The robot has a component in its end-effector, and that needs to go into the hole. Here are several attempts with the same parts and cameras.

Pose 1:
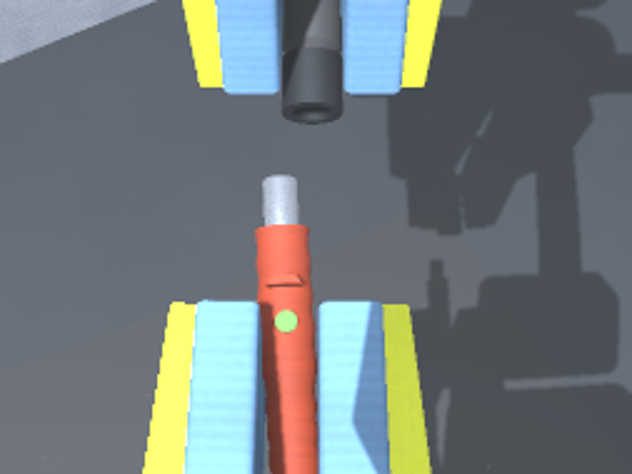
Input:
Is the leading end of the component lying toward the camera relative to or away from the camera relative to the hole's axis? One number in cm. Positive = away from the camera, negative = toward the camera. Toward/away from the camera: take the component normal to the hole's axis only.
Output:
0.21
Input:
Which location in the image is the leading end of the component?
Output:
(279, 180)
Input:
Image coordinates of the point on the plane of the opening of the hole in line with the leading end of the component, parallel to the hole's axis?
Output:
(280, 118)
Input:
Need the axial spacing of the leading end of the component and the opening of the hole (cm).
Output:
0.93

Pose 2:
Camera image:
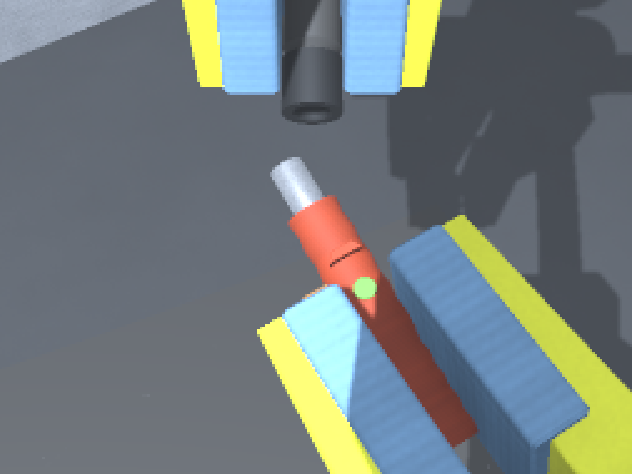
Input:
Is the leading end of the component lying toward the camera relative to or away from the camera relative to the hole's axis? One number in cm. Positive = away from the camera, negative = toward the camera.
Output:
-0.17
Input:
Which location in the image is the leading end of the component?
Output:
(285, 166)
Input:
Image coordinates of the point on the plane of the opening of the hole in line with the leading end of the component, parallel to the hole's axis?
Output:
(285, 108)
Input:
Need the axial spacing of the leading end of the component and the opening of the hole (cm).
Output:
0.84

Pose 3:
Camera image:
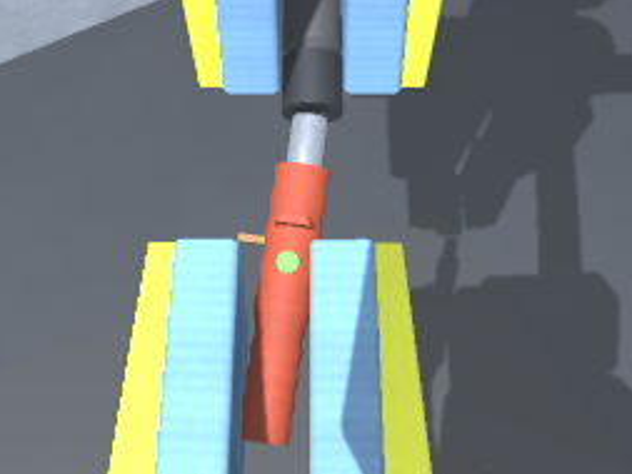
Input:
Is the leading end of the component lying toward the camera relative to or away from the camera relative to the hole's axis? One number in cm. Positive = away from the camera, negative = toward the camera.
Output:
-0.43
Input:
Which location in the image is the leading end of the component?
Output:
(310, 118)
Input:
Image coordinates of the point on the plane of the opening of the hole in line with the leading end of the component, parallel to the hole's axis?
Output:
(310, 102)
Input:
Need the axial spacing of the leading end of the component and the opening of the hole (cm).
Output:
0.25

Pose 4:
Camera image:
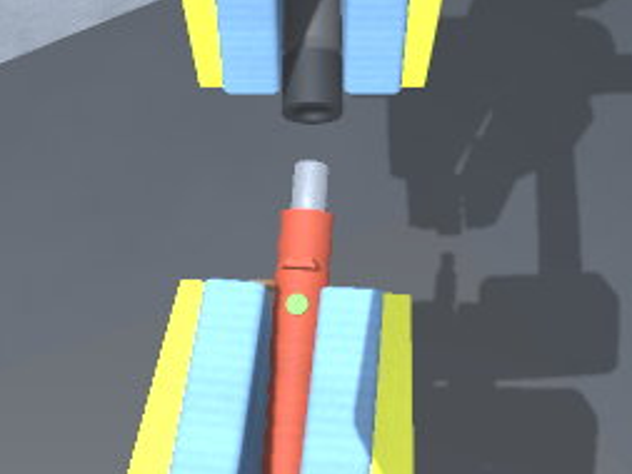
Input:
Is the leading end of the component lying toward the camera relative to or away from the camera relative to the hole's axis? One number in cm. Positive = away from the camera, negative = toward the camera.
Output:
0.31
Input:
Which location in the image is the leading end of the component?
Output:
(311, 165)
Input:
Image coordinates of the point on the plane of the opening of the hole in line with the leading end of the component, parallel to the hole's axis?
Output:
(311, 121)
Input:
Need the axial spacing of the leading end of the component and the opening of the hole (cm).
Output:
0.67

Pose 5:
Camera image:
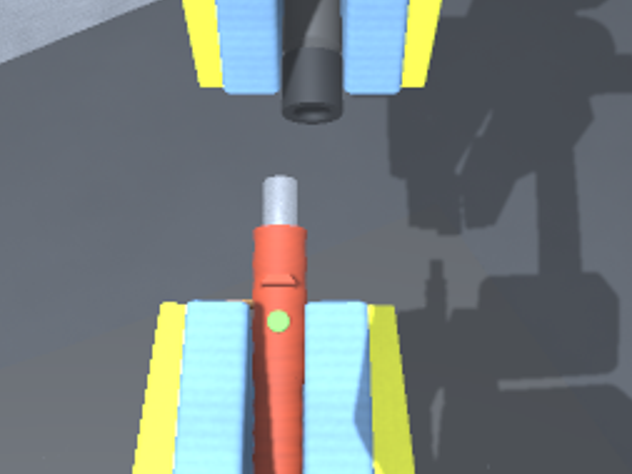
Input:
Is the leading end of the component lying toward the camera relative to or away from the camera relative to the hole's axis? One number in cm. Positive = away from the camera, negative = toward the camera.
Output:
0.30
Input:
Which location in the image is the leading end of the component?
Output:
(280, 181)
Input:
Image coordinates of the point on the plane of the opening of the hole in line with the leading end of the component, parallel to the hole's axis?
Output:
(281, 120)
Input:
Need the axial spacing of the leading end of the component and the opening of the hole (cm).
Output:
0.91

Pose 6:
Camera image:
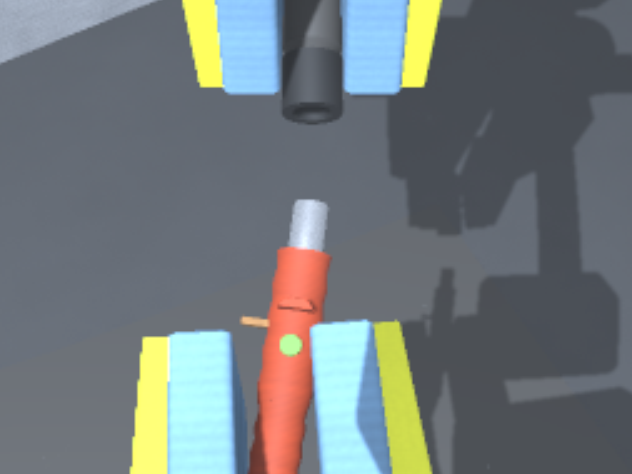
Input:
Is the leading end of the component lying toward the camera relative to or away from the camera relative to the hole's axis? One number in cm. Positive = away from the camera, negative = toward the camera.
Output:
0.31
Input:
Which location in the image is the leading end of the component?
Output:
(311, 204)
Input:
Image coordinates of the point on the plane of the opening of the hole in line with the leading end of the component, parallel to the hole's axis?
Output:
(311, 121)
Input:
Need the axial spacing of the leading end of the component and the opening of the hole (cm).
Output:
1.24

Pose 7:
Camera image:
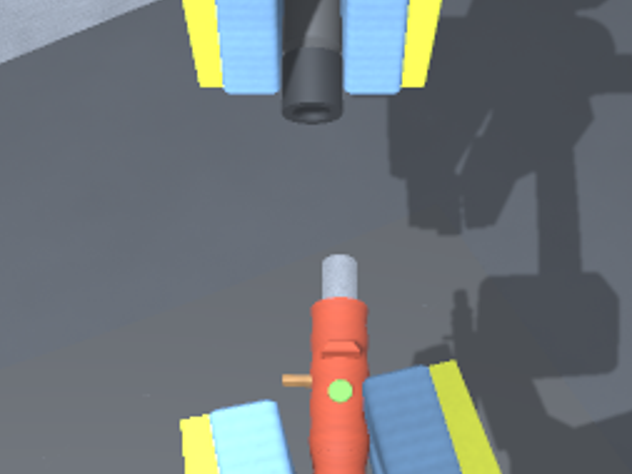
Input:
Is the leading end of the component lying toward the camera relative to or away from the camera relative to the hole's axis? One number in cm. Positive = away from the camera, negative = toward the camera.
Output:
0.16
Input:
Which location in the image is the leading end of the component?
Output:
(339, 263)
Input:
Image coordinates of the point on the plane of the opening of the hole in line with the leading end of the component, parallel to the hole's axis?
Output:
(338, 117)
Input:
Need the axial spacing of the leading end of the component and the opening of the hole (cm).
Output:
2.12

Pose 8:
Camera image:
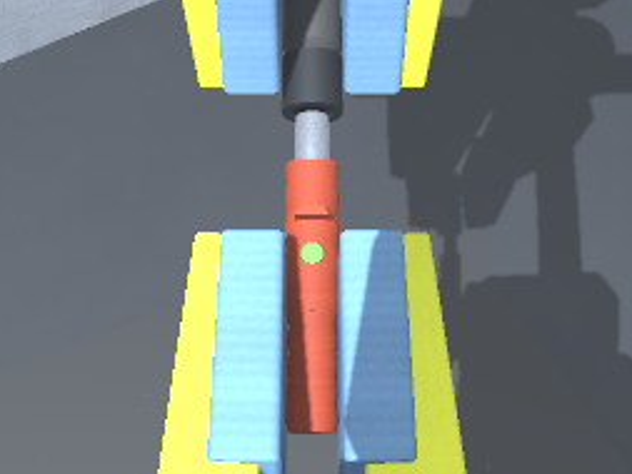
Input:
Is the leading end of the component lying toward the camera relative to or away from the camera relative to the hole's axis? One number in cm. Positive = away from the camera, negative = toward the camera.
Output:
0.00
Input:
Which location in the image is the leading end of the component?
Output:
(312, 117)
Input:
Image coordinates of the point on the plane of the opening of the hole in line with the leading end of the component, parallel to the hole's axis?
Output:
(312, 113)
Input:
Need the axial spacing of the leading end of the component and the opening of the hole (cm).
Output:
0.05
